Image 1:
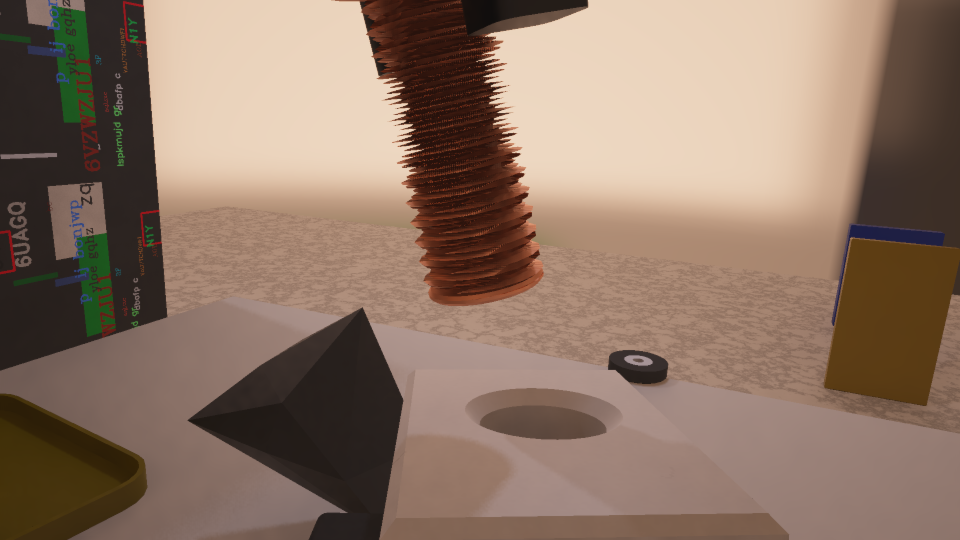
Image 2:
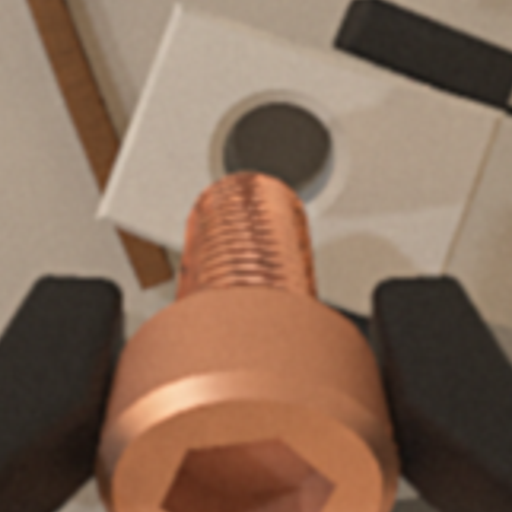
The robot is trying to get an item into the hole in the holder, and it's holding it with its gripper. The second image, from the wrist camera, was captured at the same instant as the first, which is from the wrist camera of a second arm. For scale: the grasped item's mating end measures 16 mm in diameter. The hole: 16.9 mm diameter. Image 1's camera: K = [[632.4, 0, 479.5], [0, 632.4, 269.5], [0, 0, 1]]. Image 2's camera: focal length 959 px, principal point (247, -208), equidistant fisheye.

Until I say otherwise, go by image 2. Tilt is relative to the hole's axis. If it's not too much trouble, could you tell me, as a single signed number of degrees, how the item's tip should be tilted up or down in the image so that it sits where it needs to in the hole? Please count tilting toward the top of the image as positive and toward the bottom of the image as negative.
-15°

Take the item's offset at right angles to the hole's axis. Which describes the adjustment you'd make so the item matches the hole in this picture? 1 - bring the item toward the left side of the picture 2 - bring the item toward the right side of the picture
2

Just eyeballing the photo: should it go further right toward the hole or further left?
It should go further right.

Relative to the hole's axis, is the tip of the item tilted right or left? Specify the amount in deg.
left, 3 degrees

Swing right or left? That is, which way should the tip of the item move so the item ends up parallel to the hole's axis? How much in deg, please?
right, 3 degrees

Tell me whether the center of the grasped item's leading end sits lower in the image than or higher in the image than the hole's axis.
lower

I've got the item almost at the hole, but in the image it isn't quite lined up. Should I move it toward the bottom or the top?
top
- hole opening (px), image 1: (543, 410)
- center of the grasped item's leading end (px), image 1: (486, 286)
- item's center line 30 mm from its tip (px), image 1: (438, 50)
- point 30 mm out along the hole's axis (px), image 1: (550, 184)
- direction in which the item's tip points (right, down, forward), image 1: [0.20, 0.95, 0.25]
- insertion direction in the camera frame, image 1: [-0.02, 0.99, 0.10]
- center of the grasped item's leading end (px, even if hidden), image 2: (247, 224)
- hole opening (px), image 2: (278, 158)
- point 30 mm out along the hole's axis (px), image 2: (272, 188)
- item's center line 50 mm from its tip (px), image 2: (247, 468)
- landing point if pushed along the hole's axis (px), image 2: (253, 204)
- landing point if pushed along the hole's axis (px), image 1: (484, 408)
